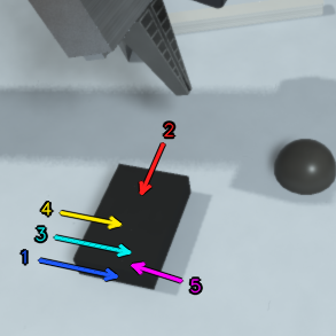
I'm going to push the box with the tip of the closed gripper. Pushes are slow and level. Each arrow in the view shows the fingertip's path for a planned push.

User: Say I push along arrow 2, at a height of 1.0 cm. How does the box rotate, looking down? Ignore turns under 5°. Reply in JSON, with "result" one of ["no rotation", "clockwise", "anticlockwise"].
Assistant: {"result": "no rotation"}
